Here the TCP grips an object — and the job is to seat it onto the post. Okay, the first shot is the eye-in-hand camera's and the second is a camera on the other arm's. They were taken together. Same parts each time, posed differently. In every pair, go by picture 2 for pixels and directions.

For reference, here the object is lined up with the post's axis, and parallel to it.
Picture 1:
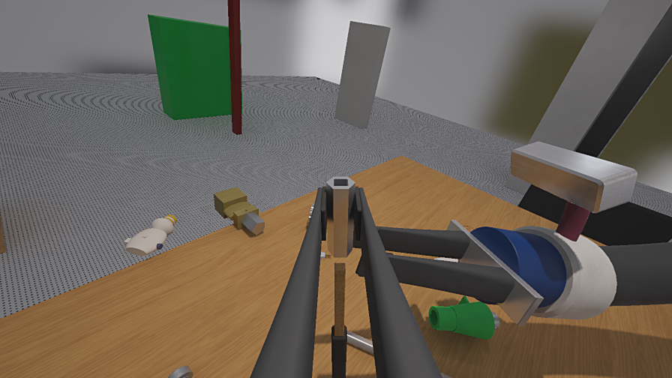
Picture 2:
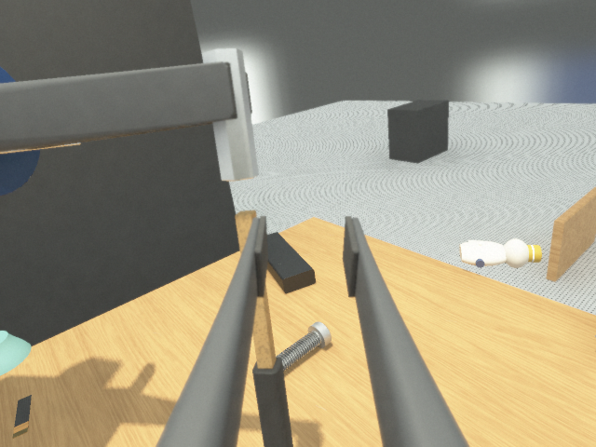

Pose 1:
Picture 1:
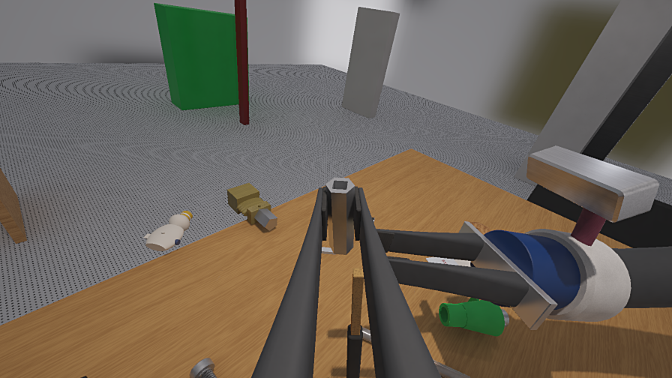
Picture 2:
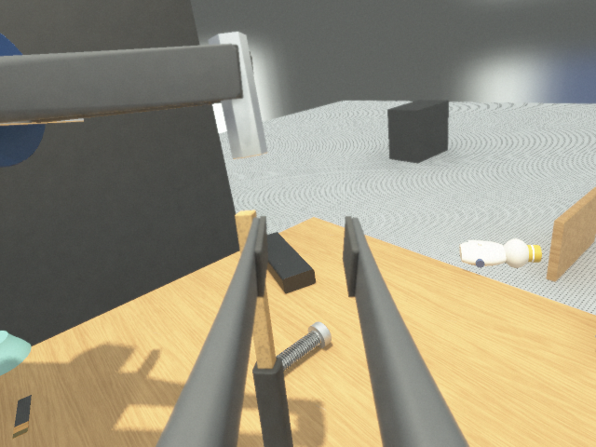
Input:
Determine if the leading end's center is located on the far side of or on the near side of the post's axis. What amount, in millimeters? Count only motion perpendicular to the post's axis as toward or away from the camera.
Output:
Far side, 9 mm
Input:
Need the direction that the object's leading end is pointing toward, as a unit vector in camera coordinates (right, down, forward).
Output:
[0.17, 0.96, 0.22]

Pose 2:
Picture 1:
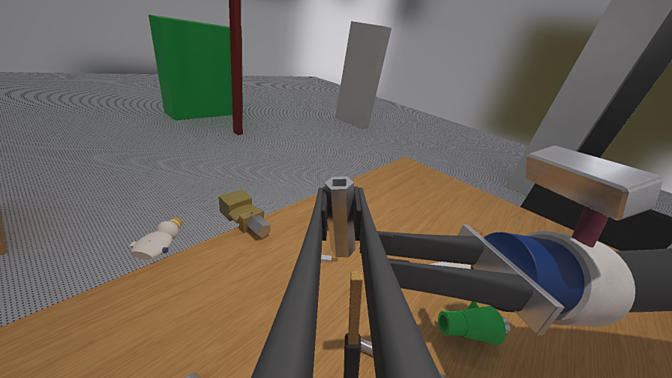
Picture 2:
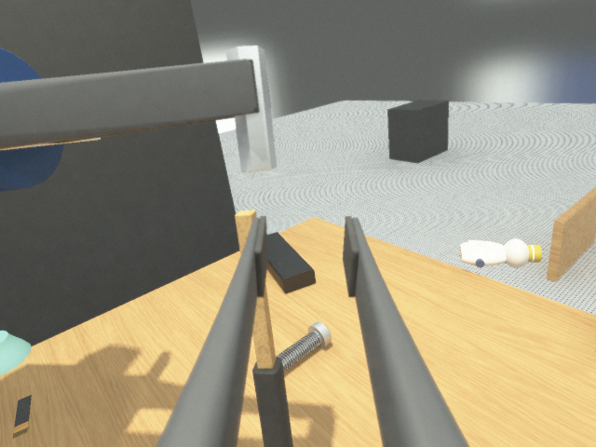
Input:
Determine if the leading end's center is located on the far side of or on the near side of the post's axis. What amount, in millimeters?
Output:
Far side, 6 mm
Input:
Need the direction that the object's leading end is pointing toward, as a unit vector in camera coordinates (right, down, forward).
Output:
[0.10, 0.98, 0.19]
